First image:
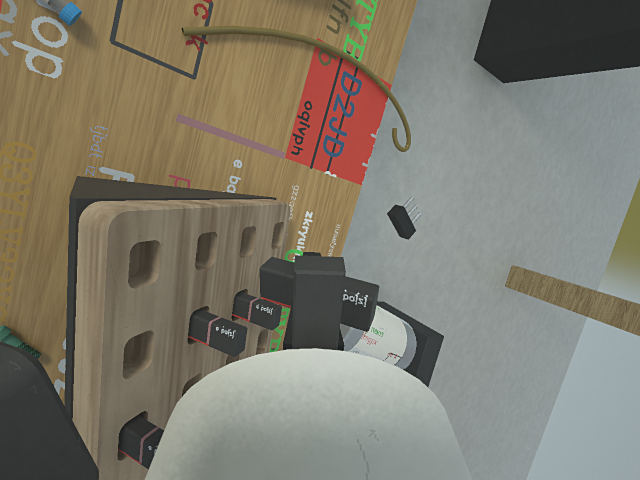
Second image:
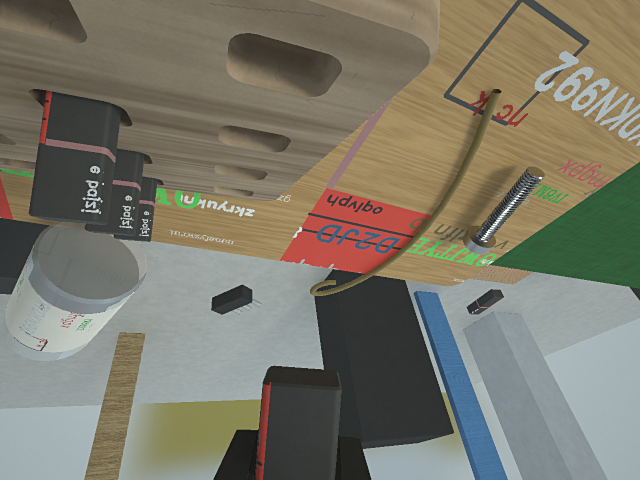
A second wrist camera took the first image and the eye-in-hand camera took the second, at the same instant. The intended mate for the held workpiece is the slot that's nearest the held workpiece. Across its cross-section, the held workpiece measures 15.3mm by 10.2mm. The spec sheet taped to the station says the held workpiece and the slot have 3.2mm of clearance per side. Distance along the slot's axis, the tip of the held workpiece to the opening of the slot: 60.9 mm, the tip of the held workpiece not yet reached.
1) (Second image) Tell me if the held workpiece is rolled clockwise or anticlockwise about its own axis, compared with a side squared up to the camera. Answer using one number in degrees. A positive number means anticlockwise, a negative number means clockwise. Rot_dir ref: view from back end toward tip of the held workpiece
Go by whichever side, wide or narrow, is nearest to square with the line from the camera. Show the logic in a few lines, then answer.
Across its tip, its midline runs from [267, 372] to [338, 378]
Square to the camera, that would run from [267, 372] to [338, 378]
So it's rolled about 0°
Answer: 0
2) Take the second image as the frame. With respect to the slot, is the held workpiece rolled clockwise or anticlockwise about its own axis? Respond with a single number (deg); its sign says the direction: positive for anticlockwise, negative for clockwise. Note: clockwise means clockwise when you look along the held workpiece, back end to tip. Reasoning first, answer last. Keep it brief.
Across its tip, its midline runs from [267, 372] to [338, 378]
Matched to the slot, that would run from [268, 377] to [335, 374]
So it's rolled about 18° anticlockwise
Answer: 18
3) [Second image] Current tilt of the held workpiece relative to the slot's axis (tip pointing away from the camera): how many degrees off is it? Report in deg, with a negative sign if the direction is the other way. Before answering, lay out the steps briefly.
If it were straight, the held workpiece would be seen about 107° from end-on
It's seen about 110° from end-on
Its back end leans 110 - 107 = 3° further from the camera, so its tip points nearer to the camera
Answer: -3
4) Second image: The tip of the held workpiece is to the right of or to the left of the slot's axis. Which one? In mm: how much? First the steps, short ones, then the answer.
Tip at [302, 375], slot at [283, 69]
Gap along the axis ≈ 60.9 mm
Pushed straight in, it lands at [321, 90]
Its miss has a component of 39.8 px to the right
Scale that way ≈ 4.77 px/mm
Offset = 39.8 / 4.77 = 8.3 mm
Answer: 8.3 mm right
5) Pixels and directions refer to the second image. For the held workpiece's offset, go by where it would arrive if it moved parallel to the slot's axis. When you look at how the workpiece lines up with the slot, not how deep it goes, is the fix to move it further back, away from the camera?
No
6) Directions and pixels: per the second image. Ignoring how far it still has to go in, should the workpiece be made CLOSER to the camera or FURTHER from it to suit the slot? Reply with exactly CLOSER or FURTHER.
CLOSER
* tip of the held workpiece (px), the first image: [265, 277]
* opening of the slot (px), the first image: [145, 263]
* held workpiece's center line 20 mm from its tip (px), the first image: [312, 290]
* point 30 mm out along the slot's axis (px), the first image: [196, 281]
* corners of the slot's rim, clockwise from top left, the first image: [130, 243], [161, 238], [158, 282], [127, 290]
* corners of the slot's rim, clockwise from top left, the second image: [230, 26], [349, 59], [320, 100], [224, 78]
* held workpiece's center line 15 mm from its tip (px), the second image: [296, 451]
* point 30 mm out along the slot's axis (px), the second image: [271, 218]
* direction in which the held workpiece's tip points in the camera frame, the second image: [0.08, -1.00, 0.05]
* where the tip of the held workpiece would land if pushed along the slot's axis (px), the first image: [154, 242]
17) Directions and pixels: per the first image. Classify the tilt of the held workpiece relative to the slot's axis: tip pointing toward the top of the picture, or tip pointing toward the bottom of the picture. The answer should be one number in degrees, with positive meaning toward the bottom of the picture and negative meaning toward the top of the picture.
1
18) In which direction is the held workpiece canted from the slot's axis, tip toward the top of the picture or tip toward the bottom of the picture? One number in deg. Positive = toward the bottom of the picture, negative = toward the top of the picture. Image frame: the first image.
1
